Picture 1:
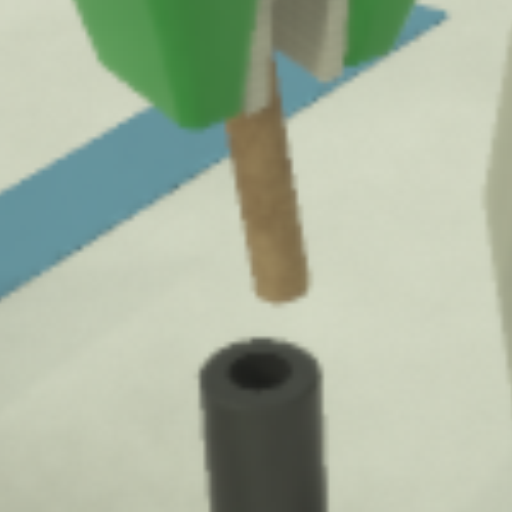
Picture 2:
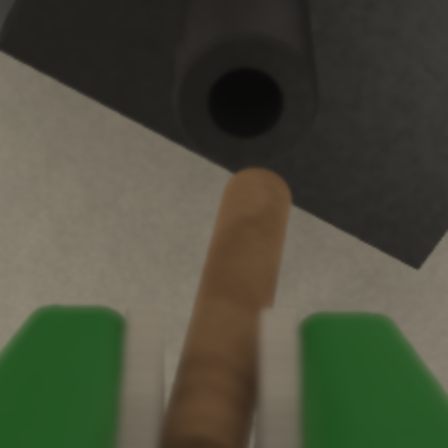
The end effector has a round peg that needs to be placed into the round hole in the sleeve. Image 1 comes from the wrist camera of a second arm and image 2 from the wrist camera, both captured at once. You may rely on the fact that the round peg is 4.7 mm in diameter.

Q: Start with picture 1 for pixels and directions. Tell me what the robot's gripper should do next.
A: Tilt the round peg's rear end 5° right and 3° away from the camera, pivoting on its leading end. Shift the round peg 2.4 mm left and 1.8 mm away from the camera. Then push it straight in.
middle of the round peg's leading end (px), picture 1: x=282, y=286
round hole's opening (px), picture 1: x=259, y=371
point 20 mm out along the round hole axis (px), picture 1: x=245, y=169
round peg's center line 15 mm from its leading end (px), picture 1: x=256, y=134
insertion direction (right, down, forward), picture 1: [0.08, 0.90, 0.43]
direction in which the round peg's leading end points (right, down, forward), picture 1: [0.17, 0.86, 0.48]
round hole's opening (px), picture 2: x=245, y=103
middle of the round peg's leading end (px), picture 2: x=256, y=199
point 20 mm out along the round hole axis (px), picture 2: x=247, y=231
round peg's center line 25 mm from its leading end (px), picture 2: x=214, y=396
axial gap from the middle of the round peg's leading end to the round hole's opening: 9.7 mm
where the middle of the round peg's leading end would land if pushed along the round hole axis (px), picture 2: x=255, y=140
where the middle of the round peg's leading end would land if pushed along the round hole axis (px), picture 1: x=288, y=382
